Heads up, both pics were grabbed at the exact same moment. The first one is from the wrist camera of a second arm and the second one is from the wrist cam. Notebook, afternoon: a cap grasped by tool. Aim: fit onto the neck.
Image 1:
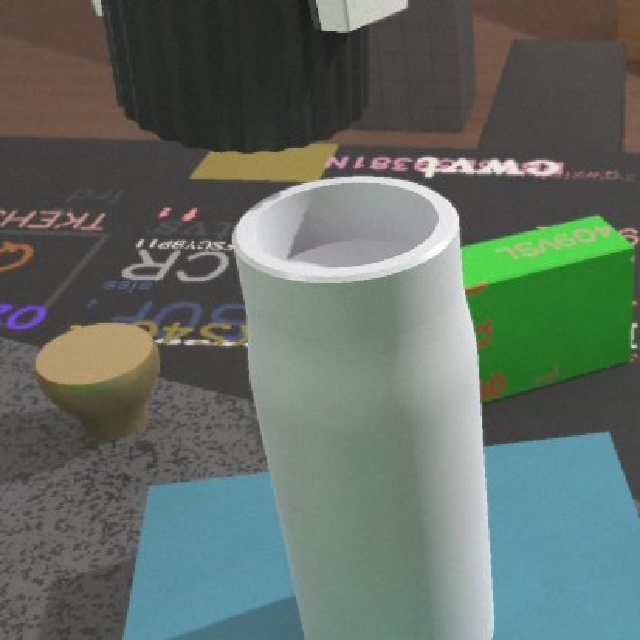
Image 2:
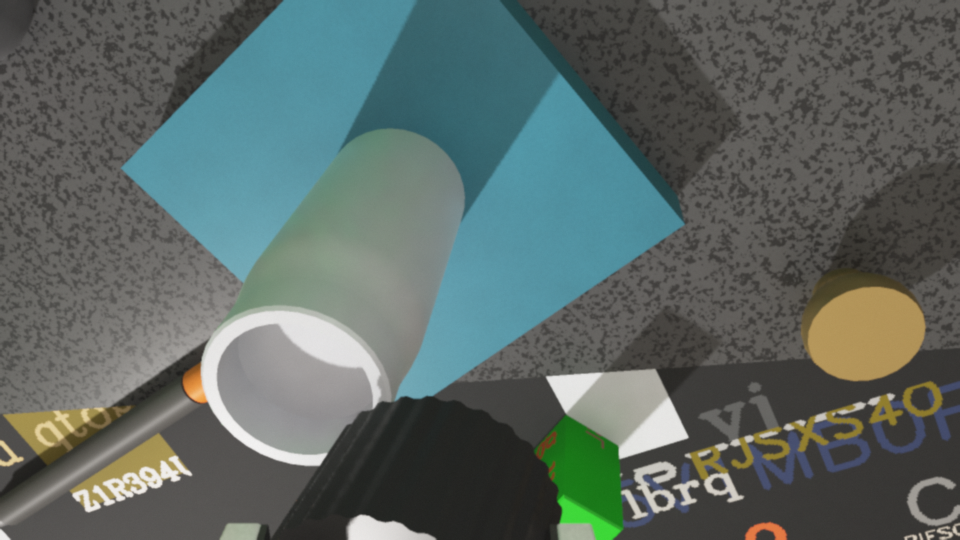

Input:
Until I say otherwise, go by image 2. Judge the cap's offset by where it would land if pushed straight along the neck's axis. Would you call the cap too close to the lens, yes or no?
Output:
No

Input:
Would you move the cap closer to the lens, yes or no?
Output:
Yes

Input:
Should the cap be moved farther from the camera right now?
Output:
No

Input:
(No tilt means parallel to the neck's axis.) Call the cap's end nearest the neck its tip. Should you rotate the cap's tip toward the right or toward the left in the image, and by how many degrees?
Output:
Toward the left, 8°

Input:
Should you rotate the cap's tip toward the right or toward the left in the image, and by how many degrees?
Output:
Toward the left, 8°

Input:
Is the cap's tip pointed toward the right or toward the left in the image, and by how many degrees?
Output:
Toward the right, 8°

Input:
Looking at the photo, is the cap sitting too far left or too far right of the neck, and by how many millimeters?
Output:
Too far right, 28.9 mm

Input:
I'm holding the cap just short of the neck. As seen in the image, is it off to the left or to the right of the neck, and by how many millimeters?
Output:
To the right, 28.9 mm

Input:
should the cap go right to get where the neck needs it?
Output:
no
